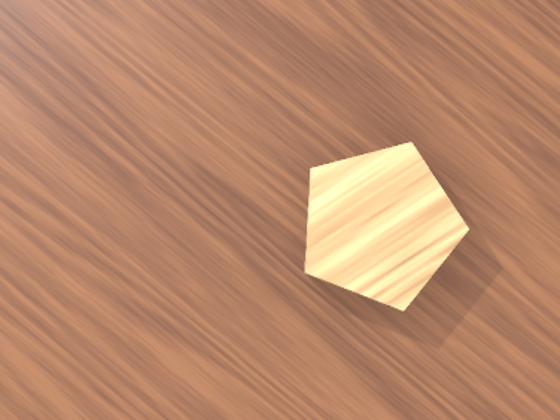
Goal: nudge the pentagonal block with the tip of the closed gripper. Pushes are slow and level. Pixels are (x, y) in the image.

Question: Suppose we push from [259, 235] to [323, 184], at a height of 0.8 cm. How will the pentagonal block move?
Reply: It slides, and turns clockwise by about 25° (seen from above).
